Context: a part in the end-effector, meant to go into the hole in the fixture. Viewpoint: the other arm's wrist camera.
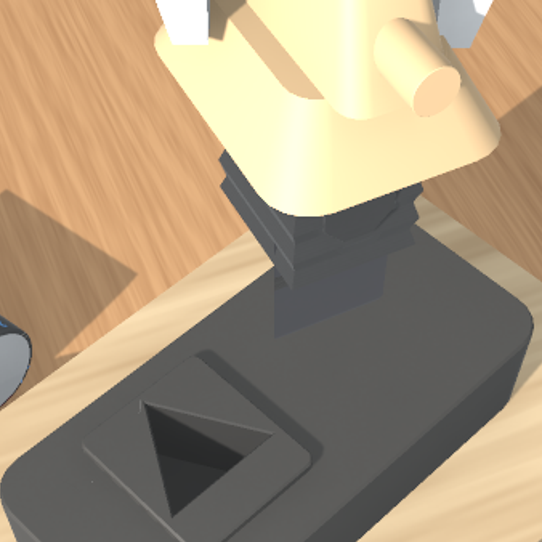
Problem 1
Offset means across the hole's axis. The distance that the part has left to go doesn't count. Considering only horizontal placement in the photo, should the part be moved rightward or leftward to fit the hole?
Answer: It should be moved leftward.
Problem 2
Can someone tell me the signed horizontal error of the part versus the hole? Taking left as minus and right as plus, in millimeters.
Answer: +18.5 mm
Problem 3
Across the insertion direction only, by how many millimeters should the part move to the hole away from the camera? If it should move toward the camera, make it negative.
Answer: -9.7 mm
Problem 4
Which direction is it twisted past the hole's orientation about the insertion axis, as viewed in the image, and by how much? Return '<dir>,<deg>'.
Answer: clockwise,18
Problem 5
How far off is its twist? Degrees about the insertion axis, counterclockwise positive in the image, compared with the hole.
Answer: -18
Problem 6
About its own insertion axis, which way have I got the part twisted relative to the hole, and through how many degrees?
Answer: Clockwise, through 18 degrees.
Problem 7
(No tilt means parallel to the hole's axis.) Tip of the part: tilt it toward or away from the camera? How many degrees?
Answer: Away, 3°
